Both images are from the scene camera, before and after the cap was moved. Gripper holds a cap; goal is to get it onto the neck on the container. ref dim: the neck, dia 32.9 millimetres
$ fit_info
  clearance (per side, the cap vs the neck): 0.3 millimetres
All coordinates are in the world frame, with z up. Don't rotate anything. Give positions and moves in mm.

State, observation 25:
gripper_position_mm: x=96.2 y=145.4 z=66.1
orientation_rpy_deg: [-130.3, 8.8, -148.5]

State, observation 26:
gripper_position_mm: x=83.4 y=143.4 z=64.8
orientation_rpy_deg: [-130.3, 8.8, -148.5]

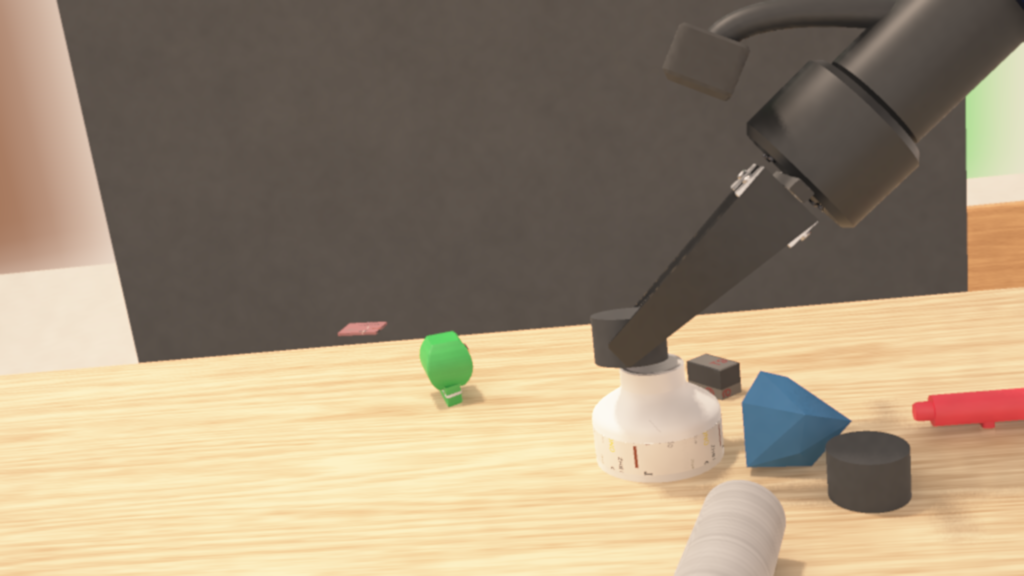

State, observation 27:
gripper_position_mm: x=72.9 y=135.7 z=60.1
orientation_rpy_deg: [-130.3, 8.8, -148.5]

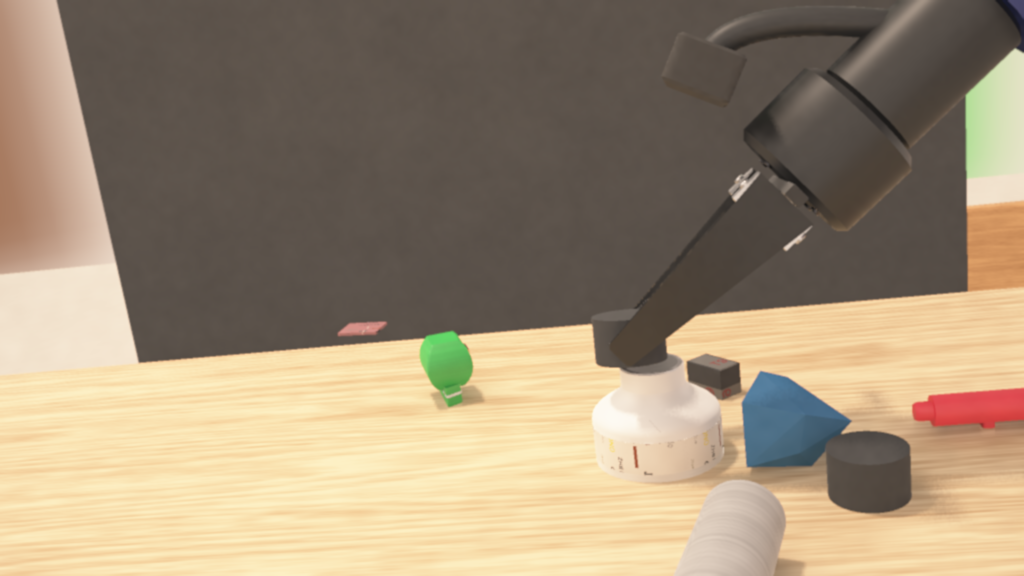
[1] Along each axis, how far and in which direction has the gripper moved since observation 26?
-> x=-10.5 y=-7.7 z=-4.7
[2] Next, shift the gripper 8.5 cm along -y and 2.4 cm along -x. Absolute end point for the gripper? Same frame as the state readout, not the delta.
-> x=48.9 y=50.7 z=60.1
